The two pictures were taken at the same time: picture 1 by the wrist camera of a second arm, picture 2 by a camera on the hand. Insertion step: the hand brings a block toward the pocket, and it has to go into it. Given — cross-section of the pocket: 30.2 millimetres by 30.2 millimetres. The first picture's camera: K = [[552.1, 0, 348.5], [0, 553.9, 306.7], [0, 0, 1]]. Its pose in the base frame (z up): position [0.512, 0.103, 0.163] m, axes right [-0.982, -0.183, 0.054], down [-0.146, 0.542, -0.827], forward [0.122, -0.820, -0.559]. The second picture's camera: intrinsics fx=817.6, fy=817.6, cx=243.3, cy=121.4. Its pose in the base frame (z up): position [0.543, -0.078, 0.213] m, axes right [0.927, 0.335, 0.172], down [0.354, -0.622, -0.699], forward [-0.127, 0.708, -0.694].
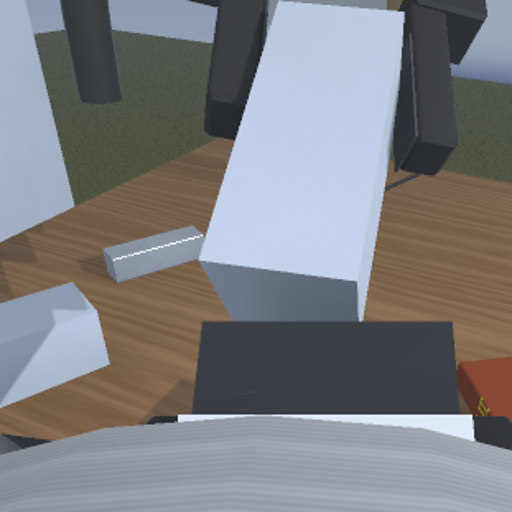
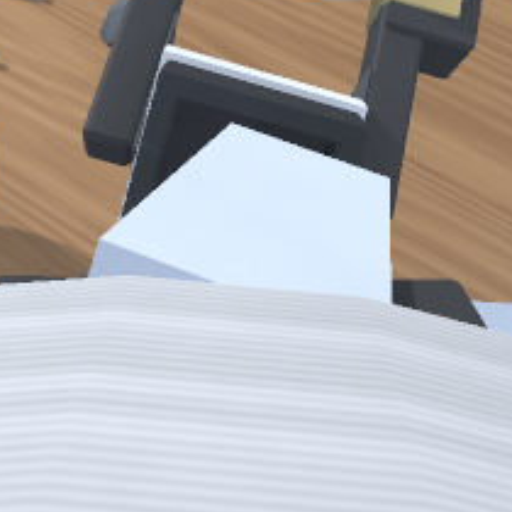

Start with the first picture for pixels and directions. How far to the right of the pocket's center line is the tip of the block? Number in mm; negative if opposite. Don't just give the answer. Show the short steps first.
Tip at (287, 304), pocket at (331, 360)
Gap along the axis ≈ 11.1 mm
Pushed straight in, it lands at (284, 358)
Its miss has a component of 46.3 px left
Scale that way ≈ 5.23 px/mm
Offset = 46.3 / 5.23 = 8.9 mm
=> -8.9
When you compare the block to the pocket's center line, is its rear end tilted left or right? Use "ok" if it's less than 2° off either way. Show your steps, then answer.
Tip at (287, 304)
50 mm back along its center line: (331, 111)
If it were straight, that would be at (296, 109)
The difference has a component of 34.4 px right
At about 4.27 px/mm, that's 34.4 / 4.27 = 8.1 mm
Its rear end leans asin(8.1 / 50) = 9° that way, so its tip points left
=> Right
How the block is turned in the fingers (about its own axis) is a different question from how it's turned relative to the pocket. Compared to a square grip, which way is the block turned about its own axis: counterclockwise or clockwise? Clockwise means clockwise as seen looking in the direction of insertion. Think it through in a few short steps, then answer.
Across its tip, its midline runs from (218, 294) to (358, 314)
Square in the fingers, that would run from (215, 285) to (355, 322)
So it's rolled about 18° clockwise
=> Clockwise
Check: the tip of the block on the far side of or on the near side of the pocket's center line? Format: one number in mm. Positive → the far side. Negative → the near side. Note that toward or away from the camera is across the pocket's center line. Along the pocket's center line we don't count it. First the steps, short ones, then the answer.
The first picture: tip at (287, 304), pocket at (331, 360)
The second picture: tip at (283, 225), pocket at (235, 199)
Let g be the gap along the axis, d the offset away from the first picture's camera, and s the offset to the right in the first picture
s ≈ -8.8 mm
In the first picture it looks 10.9 mm out along the axis: 0.95 g - 0.31 d - 0.01 s = 10.9
In the second picture it looks 3.8 mm out along the axis: 0.3 g + 0.95 d - 0.11 s = 3.8
Solving: g = 11.2 mm, d = -0.6 mm
=> -0.6
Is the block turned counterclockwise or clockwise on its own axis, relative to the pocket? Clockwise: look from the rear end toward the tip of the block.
Clockwise
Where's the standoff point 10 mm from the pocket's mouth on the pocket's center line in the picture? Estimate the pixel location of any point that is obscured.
(331, 312)
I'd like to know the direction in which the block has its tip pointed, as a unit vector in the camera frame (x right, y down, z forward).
[-0.16, 0.90, -0.40]
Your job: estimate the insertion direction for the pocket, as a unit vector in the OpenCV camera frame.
[0.00, 0.92, -0.40]
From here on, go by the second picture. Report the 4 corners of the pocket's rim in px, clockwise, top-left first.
(178, 102), (335, 146), (289, 292), (137, 251)
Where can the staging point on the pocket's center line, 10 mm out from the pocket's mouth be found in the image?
(233, 216)
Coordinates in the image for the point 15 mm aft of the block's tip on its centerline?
(272, 252)
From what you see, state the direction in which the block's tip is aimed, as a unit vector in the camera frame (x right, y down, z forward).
[0.17, -0.16, 0.97]
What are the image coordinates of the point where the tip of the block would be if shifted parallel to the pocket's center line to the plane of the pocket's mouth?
(281, 206)
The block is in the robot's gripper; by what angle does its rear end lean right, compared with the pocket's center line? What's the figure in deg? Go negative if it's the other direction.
-9
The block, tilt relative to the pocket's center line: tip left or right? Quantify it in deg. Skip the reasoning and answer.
9° right
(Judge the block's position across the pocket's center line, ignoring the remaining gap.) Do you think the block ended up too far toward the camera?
No
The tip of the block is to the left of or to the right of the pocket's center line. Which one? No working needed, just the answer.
Right
